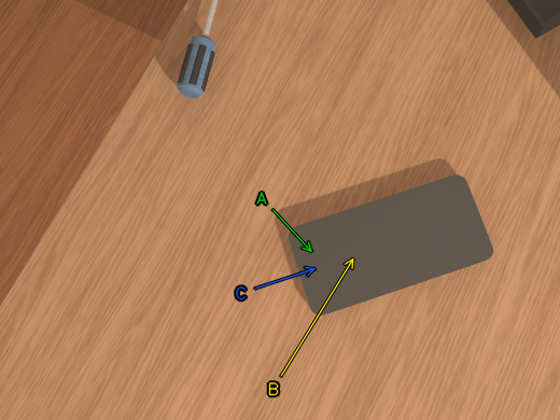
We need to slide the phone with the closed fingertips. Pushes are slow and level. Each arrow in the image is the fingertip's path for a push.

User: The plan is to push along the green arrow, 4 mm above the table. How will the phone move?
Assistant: It slides, and turns counterclockwise by about 10° (seen from above).
